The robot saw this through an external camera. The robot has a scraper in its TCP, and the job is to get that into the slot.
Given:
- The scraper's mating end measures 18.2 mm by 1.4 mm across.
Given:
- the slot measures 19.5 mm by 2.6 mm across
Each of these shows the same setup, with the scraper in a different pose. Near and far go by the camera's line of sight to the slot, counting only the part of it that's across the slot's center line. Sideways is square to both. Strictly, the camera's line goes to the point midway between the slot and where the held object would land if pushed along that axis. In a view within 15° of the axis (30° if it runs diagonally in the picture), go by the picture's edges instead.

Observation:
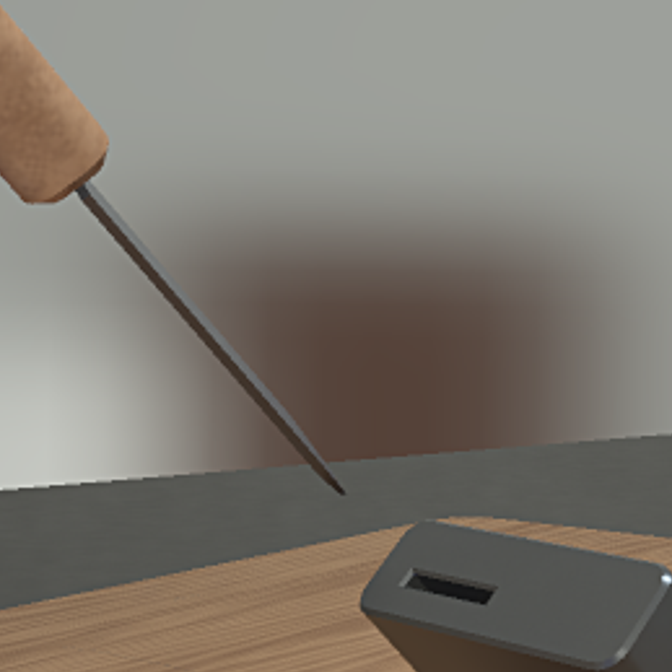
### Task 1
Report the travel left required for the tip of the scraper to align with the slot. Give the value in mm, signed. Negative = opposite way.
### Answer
-2.4
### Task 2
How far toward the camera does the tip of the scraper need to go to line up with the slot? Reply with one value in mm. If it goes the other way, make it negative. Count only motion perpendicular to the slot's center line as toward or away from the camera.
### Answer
-2.0
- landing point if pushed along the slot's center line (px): [440, 602]

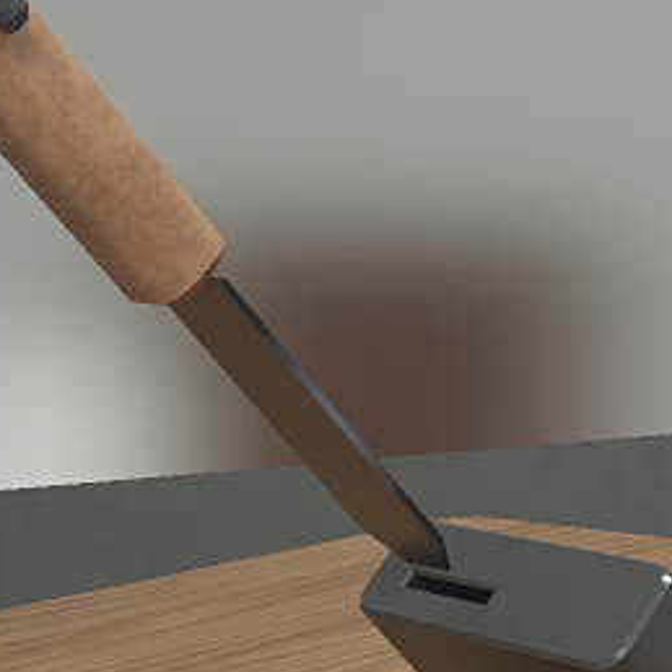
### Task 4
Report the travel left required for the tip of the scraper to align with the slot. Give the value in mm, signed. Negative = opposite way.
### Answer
0.0
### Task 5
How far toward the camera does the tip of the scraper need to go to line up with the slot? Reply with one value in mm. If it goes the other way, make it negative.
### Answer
0.0
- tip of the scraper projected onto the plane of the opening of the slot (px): [447, 586]

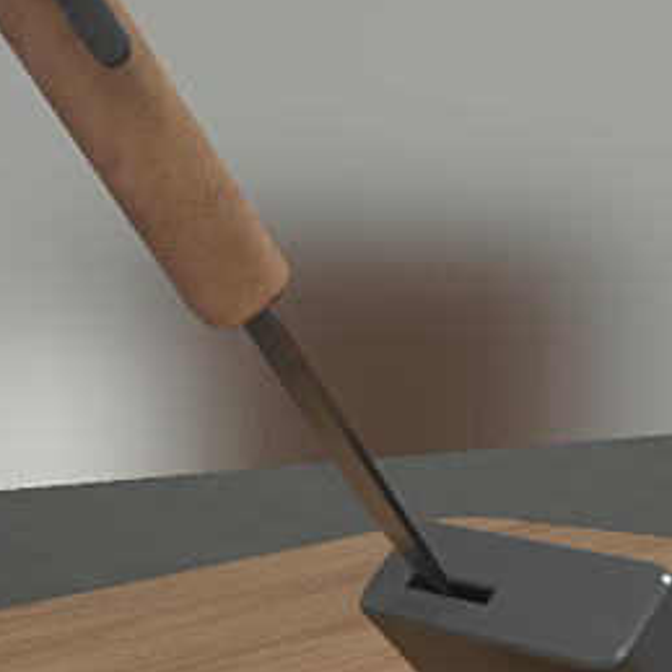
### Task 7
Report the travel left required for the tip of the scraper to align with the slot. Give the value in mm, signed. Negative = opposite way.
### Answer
-1.3
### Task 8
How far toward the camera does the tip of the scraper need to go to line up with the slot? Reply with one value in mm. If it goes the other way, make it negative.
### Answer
+1.4
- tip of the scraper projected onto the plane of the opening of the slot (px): [437, 588]

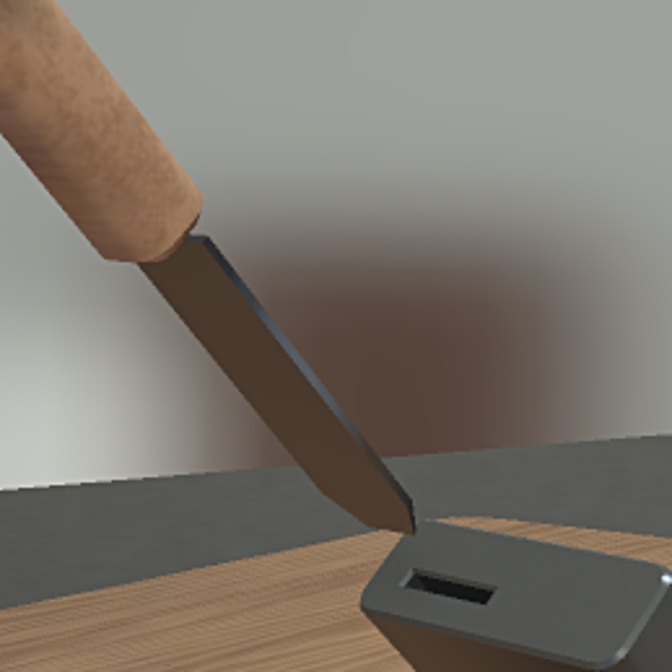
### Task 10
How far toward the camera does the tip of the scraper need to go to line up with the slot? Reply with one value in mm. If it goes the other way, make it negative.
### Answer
-2.1
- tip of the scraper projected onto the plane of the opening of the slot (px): [448, 595]
